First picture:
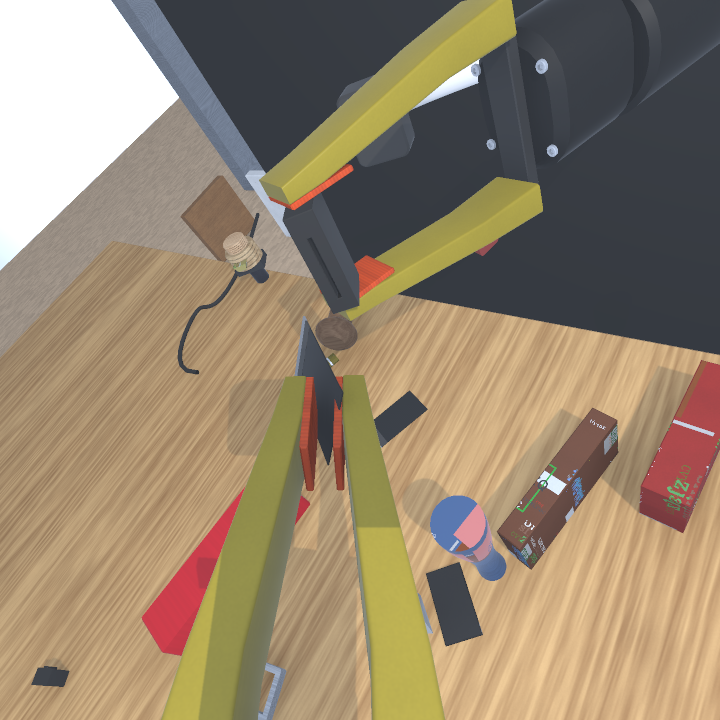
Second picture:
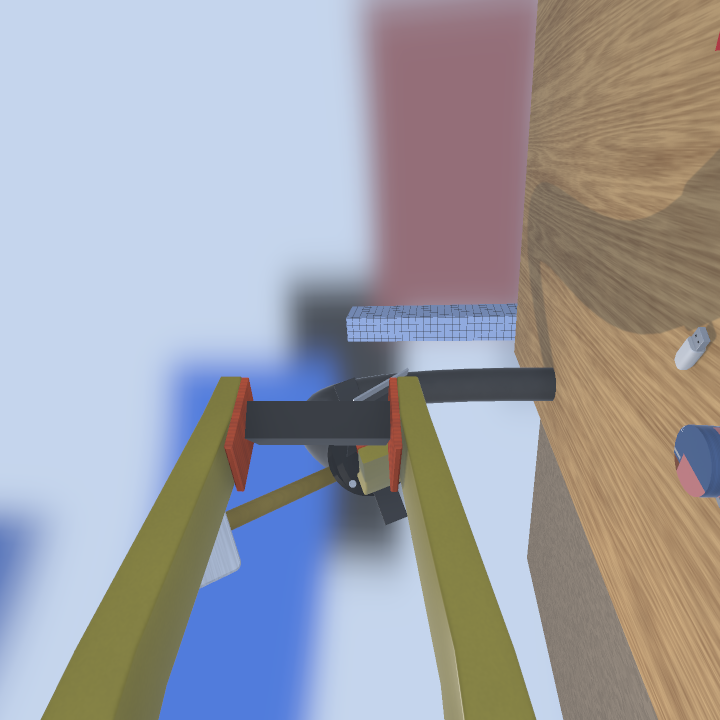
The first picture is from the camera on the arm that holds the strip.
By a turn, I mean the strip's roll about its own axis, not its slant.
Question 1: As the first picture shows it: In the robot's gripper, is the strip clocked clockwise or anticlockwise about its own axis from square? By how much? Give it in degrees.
12.3° clockwise
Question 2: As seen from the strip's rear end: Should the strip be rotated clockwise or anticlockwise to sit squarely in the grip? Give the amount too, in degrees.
12.3° anticlockwise
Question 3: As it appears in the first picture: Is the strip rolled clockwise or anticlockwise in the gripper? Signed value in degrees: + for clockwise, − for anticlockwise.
+12.3
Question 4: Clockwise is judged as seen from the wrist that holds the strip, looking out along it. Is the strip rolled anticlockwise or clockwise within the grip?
Clockwise
